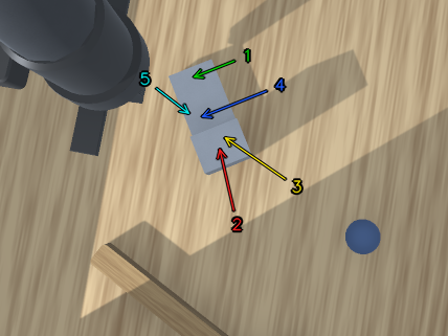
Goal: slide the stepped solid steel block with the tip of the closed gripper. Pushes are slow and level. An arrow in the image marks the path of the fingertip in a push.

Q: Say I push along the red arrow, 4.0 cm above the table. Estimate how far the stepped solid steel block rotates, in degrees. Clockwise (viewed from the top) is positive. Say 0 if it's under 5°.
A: 0
